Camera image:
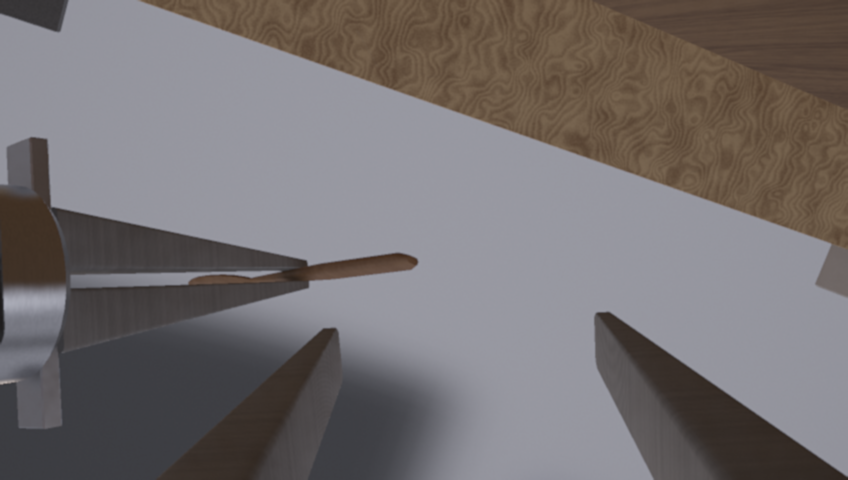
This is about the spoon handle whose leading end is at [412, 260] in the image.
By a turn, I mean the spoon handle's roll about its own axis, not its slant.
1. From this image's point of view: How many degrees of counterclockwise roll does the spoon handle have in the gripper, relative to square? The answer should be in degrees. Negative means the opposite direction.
-16

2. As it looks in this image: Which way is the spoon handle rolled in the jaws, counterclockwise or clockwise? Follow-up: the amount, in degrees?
Clockwise, 16°
